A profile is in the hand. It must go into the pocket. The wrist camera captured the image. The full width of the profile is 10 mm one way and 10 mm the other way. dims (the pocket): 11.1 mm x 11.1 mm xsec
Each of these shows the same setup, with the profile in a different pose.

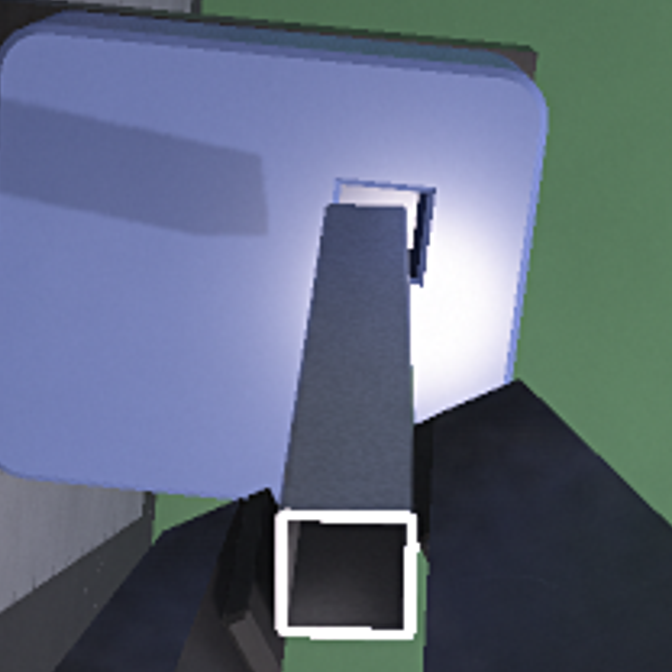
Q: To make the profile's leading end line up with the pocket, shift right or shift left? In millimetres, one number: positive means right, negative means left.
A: 2.0

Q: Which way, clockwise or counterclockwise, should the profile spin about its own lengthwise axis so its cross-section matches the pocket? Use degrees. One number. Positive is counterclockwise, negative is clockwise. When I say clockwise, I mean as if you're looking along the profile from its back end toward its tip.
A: -5

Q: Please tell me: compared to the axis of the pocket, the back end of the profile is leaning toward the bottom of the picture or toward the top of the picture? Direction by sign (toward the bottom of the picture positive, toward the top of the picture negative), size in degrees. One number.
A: 3

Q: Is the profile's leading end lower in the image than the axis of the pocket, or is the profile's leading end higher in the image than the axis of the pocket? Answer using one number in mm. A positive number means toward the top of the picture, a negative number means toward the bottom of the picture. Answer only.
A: 0.4
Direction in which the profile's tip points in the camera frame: [0.07, -0.37, 0.93]

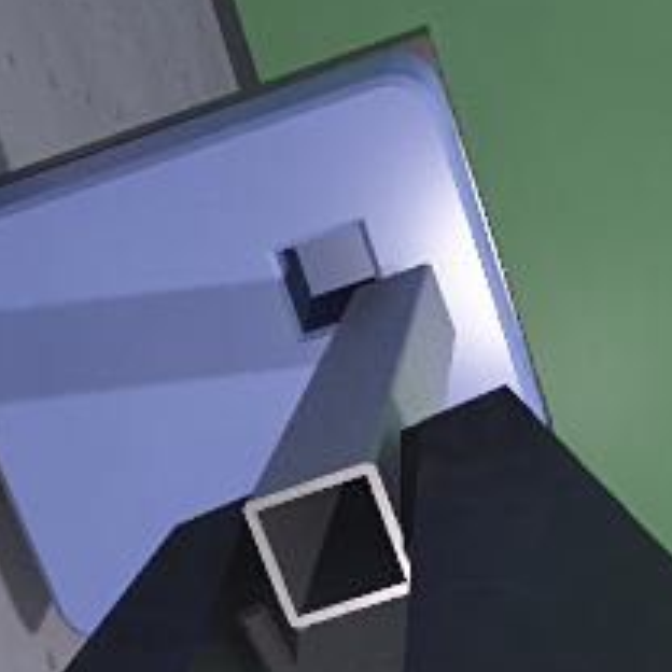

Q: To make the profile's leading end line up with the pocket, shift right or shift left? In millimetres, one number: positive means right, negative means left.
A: -9.5

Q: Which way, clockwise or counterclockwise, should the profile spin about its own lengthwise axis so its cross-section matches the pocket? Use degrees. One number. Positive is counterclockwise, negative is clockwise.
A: -2

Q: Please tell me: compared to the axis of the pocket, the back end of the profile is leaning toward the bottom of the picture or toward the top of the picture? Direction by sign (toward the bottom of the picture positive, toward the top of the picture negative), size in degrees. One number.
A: -5

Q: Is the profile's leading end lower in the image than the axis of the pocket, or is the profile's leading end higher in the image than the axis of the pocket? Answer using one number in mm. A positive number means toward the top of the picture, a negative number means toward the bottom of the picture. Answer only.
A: -3.1
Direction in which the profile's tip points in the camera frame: [0.13, -0.26, 0.96]

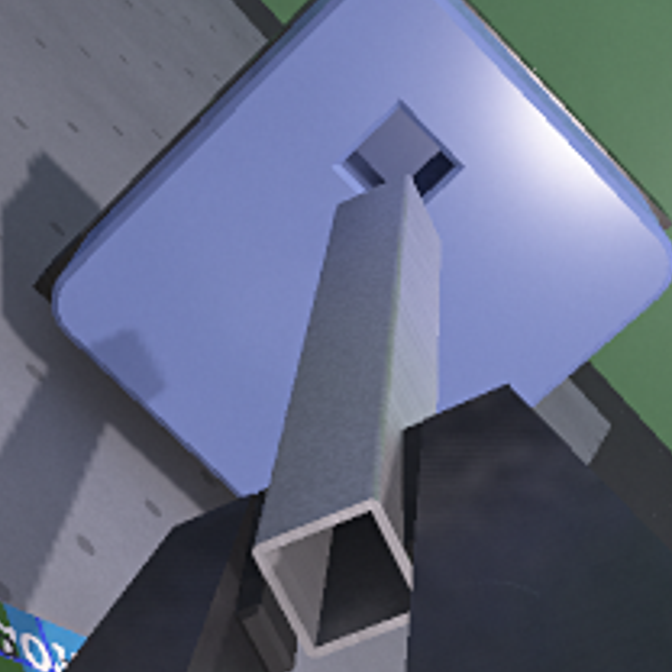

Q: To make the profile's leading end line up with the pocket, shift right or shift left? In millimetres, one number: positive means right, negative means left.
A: 1.1

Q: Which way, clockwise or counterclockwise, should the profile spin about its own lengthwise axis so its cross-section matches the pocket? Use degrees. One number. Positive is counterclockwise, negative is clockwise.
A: 19

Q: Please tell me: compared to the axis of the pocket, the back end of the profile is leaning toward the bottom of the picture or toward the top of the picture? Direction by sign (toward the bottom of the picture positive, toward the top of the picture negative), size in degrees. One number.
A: 2

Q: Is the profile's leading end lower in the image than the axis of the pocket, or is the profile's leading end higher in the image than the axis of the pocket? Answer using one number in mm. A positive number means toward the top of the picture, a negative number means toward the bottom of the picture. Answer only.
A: -2.0
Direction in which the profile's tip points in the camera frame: [0.10, -0.40, 0.91]

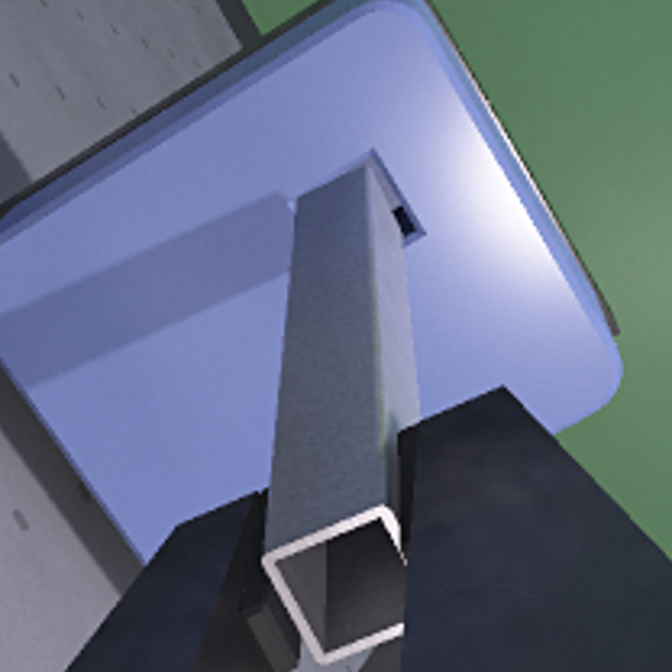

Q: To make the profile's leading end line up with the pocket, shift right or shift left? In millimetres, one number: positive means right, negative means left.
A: 0.8

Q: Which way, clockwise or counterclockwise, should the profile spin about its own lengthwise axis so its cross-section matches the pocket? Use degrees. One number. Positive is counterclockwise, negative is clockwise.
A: 6

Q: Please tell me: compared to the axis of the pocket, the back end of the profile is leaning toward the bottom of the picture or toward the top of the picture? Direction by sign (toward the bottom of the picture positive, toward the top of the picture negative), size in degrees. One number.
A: 3

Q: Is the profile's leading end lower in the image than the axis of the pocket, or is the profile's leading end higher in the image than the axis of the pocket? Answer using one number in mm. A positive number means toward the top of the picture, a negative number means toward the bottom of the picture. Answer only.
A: 1.7
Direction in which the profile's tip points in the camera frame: [0.04, -0.41, 0.91]

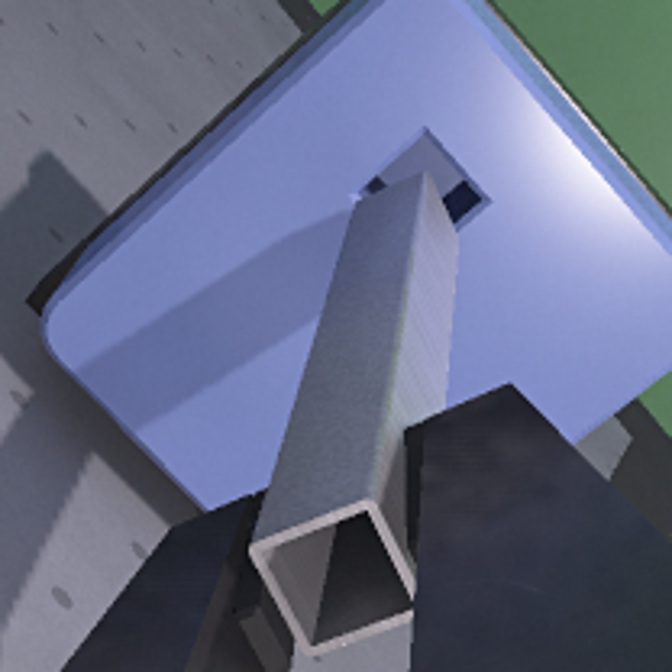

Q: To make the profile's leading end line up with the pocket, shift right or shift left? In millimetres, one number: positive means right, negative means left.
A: 1.4

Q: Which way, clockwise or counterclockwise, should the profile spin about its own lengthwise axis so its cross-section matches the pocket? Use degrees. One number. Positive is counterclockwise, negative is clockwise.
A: 17

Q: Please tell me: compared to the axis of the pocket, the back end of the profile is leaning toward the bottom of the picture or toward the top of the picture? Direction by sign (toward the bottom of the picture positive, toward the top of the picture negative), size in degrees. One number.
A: 1

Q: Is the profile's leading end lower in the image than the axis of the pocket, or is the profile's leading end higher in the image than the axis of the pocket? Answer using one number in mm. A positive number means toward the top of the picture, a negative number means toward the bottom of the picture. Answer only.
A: -1.5
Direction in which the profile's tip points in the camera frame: [0.12, -0.40, 0.91]

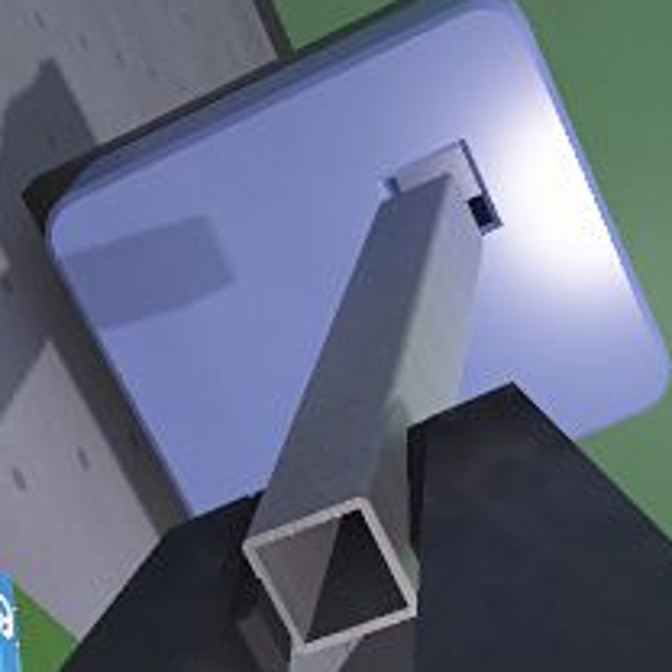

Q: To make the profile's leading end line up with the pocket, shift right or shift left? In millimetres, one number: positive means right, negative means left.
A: 1.3

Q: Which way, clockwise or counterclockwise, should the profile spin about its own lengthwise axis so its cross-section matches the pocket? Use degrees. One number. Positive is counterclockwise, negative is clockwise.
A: 0

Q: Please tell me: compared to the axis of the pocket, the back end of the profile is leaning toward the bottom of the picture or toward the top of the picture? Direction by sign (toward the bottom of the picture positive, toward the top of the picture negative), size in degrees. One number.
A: 2

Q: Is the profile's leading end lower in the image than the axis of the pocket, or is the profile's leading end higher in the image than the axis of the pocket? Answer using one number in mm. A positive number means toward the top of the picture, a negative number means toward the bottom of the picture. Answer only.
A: 1.4
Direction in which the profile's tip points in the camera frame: [0.16, -0.40, 0.90]

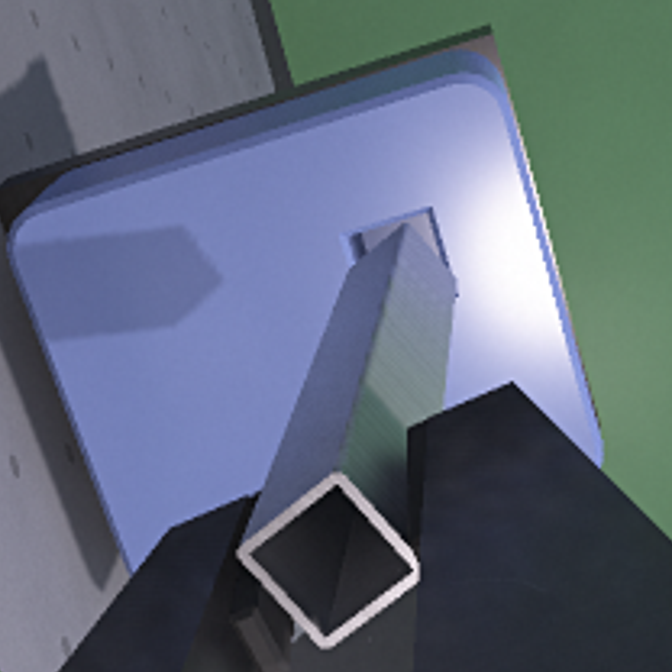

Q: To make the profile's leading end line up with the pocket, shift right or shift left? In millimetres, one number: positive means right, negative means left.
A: -0.7

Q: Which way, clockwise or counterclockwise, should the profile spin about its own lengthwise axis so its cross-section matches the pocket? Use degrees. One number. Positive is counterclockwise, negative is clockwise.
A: -24

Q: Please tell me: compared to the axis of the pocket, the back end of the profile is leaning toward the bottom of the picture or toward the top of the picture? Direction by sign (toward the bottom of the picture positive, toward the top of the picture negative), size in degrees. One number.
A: -2

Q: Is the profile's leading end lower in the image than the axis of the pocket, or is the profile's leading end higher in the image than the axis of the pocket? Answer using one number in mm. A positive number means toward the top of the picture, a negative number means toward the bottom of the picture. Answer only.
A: 2.8
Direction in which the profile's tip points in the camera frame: [0.13, -0.32, 0.94]

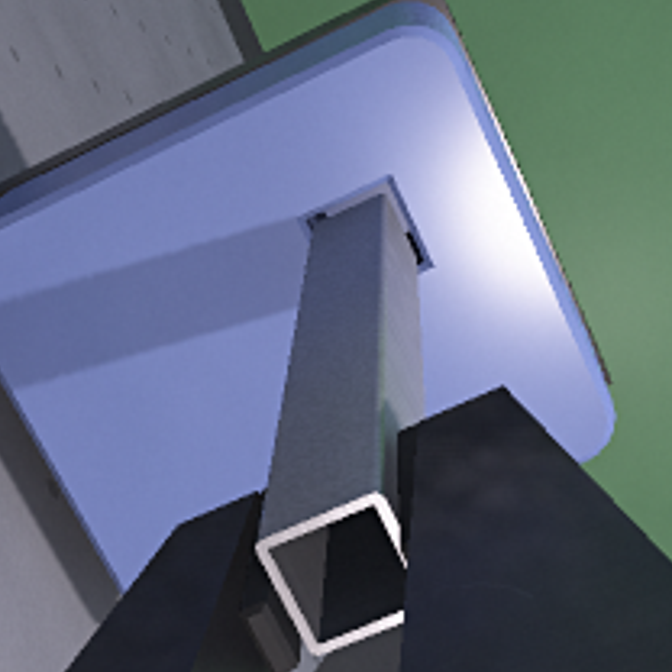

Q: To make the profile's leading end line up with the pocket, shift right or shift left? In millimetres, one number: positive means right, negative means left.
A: 0.0

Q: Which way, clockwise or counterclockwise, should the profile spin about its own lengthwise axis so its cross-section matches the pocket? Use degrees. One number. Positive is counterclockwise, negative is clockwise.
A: 0

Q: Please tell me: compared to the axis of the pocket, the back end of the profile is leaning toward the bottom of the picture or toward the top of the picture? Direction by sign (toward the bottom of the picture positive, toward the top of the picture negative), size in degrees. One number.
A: 0

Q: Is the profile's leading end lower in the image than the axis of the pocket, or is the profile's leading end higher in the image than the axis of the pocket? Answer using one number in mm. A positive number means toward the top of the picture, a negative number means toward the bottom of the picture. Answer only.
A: 0.0
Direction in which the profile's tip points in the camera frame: [0.07, -0.37, 0.93]
